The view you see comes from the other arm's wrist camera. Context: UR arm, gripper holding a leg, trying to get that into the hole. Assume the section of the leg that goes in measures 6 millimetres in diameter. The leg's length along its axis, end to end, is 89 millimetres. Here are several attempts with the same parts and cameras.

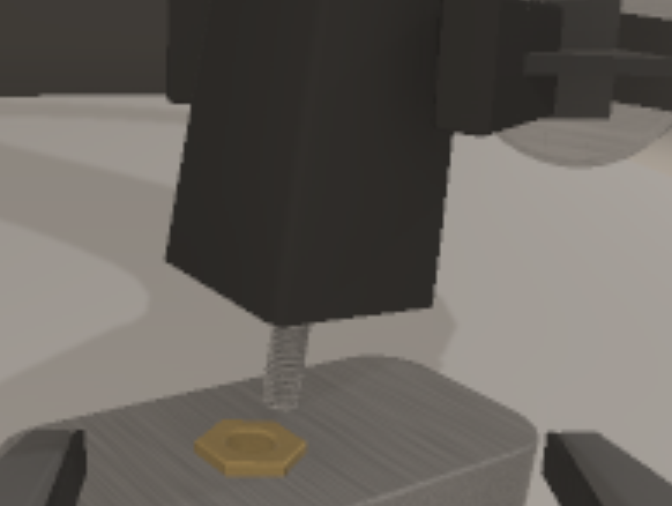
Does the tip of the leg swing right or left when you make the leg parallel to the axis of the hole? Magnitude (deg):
Right, 4°
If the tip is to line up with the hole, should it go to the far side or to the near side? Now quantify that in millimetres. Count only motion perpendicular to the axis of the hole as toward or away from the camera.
Near side, 8 mm
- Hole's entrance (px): [251, 440]

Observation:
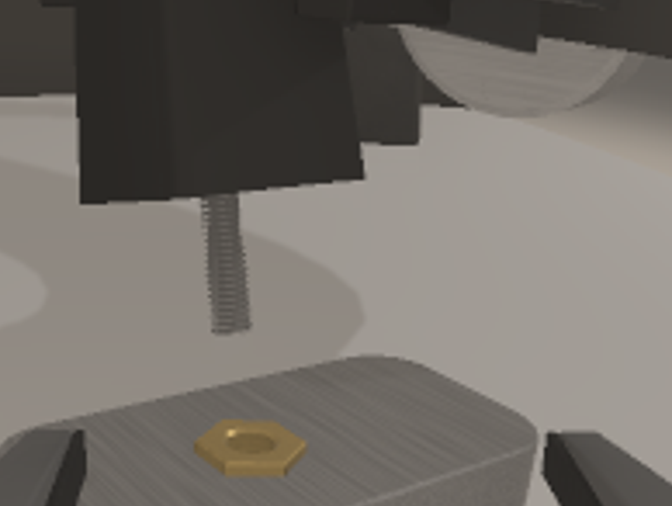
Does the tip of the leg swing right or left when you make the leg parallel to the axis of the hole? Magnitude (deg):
Left, 8°
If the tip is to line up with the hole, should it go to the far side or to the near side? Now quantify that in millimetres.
Far side, 1 mm
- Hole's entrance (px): [251, 440]

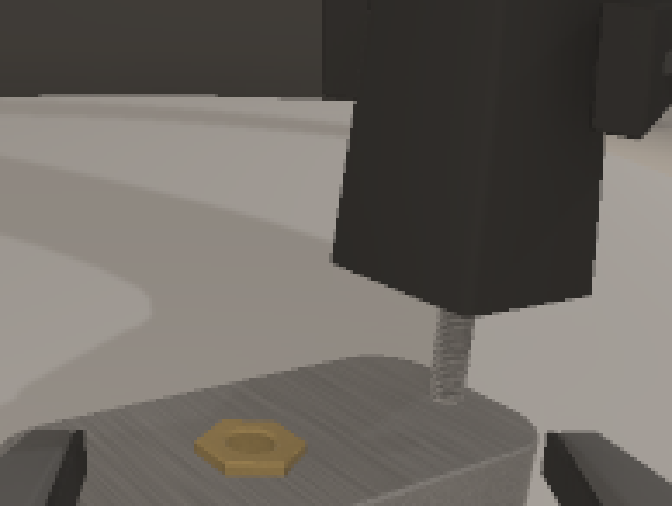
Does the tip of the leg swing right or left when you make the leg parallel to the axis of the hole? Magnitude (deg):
0°
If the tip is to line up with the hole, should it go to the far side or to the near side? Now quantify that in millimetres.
Near side, 14 mm
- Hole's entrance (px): [251, 440]

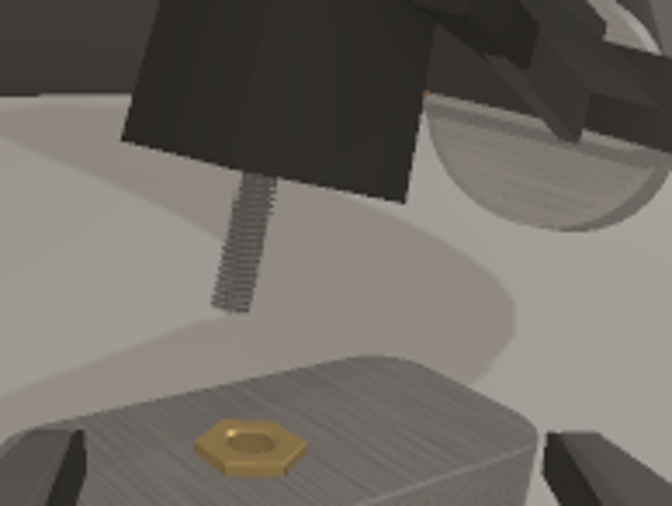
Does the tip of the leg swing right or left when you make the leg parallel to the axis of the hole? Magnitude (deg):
Right, 9°
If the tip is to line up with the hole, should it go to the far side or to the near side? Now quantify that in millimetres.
Far side, 2 mm
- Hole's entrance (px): [251, 440]

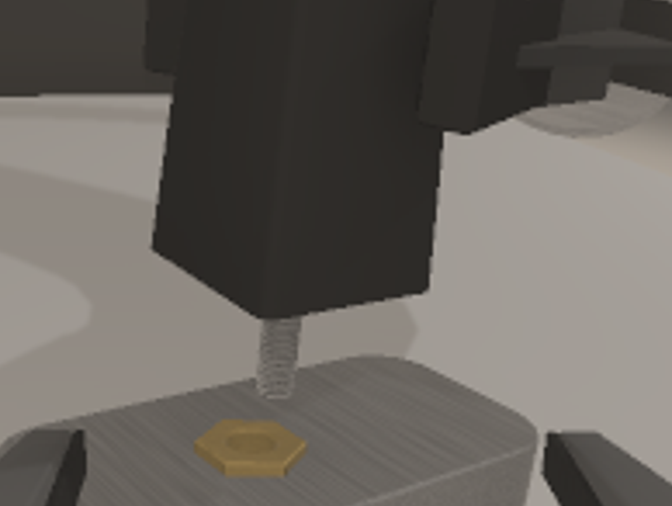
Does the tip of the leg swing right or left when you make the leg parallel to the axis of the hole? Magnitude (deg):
Right, 2°
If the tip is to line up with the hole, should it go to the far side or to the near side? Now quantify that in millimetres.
Near side, 5 mm
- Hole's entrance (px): [251, 440]

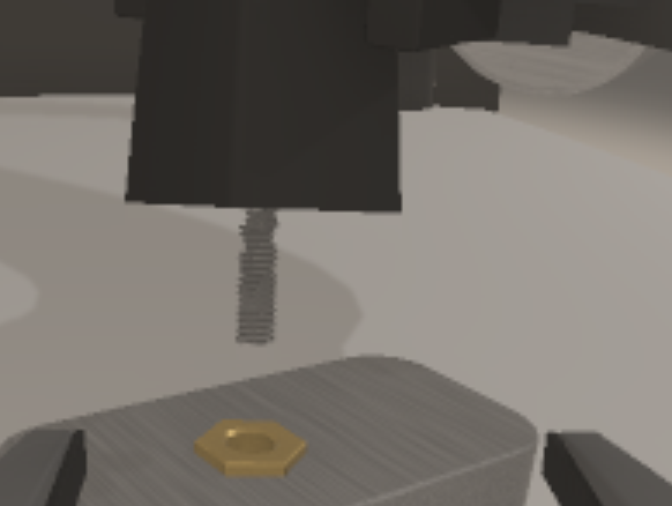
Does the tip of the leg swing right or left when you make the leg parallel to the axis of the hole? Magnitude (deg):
Left, 1°
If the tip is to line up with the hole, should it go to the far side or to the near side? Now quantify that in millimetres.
Near side, 3 mm
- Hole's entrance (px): [251, 440]
